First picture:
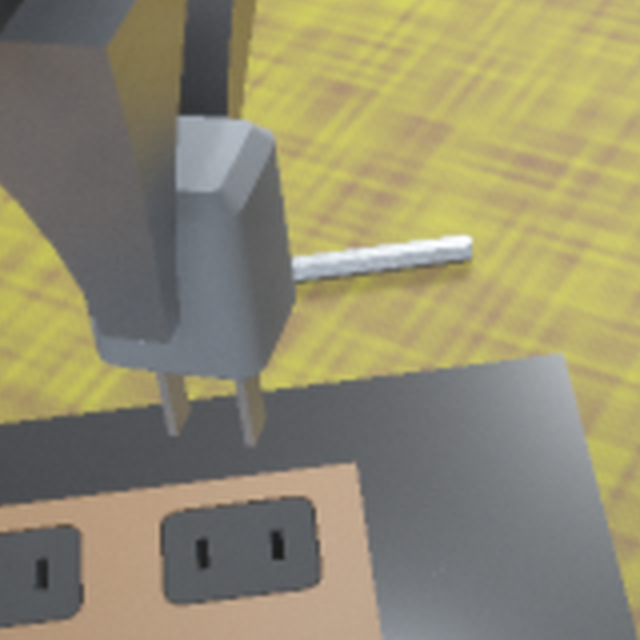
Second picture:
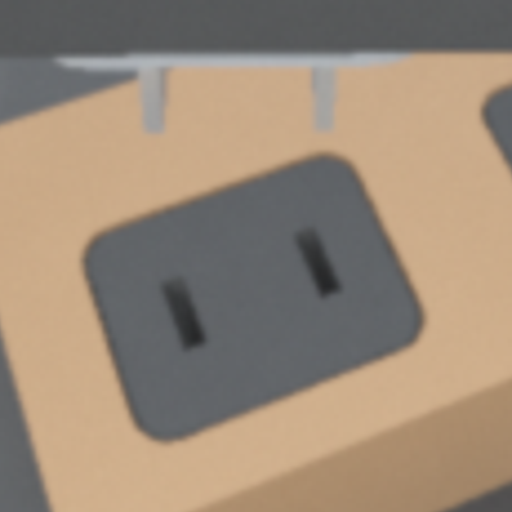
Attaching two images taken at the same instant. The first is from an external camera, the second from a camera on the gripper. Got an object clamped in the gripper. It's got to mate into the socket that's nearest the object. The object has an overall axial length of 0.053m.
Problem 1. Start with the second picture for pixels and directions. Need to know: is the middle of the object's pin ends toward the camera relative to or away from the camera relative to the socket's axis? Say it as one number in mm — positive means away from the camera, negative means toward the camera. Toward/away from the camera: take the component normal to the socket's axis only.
0

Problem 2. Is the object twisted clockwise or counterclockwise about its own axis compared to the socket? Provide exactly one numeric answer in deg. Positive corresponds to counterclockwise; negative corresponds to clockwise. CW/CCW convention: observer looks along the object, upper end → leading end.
-21

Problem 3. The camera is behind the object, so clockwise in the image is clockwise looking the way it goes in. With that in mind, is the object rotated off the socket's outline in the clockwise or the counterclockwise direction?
It's rotated off in the clockwise direction.
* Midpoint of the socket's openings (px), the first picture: (240, 549)
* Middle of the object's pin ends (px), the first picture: (218, 429)
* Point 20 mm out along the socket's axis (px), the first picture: (225, 468)
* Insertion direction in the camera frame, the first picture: [0.08, 0.68, 0.73]
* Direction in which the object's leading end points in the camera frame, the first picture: [0.10, 0.71, 0.70]
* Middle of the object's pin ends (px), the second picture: (239, 99)
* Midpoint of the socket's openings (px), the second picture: (251, 286)
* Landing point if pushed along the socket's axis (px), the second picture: (253, 287)
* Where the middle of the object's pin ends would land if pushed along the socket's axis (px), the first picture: (239, 548)

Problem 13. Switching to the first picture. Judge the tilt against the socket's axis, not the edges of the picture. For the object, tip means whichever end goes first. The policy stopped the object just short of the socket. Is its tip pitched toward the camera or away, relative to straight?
Its tip is pitched toward the camera.

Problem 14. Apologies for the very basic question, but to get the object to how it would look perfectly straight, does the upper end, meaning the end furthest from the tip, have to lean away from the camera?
No
